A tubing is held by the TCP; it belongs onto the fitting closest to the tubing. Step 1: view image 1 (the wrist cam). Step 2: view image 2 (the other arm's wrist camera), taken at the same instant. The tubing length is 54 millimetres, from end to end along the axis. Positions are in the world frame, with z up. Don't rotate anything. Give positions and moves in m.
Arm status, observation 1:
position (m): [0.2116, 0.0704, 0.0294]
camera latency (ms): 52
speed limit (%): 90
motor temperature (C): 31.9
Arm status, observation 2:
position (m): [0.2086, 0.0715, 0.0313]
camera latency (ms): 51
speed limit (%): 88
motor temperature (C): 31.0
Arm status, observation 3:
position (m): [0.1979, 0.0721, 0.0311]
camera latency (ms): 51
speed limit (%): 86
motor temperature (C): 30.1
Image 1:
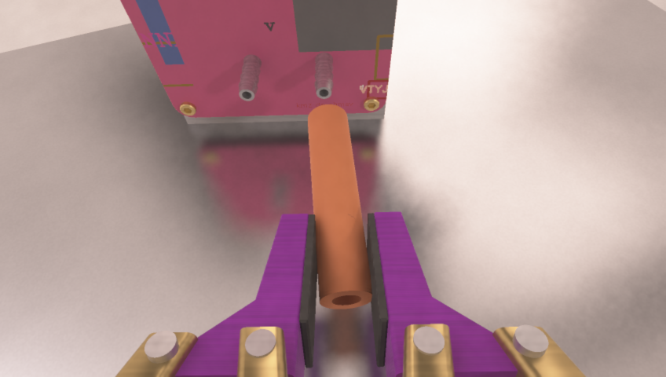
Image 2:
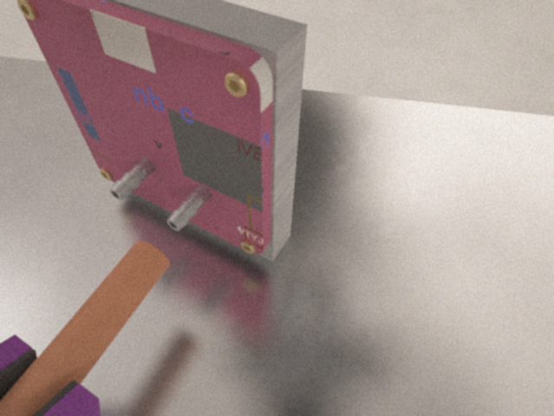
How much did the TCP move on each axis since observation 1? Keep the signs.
[-0.0137, 0.0017, 0.0017]
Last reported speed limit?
86%
